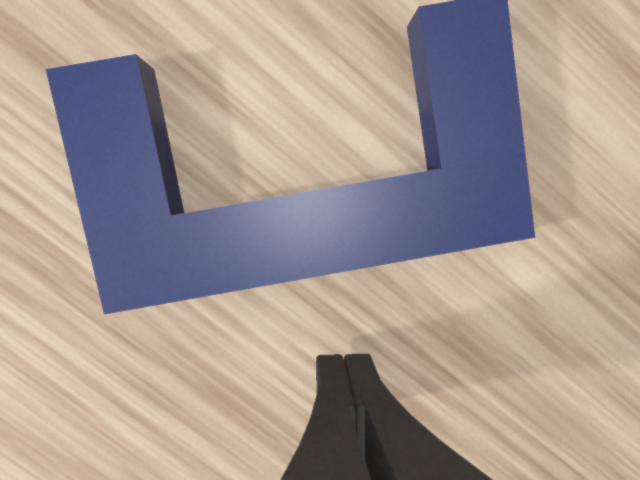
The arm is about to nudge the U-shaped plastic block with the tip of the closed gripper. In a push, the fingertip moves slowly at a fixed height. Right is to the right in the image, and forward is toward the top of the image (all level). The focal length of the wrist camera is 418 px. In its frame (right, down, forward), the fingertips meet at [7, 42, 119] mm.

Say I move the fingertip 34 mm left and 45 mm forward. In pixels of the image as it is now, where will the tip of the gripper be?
[218, 228]

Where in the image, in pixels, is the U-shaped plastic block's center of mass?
[305, 185]

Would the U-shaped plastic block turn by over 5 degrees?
Yes

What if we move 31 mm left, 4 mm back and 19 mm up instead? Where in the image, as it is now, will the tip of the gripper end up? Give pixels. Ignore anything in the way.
[222, 440]

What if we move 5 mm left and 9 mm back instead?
[326, 415]
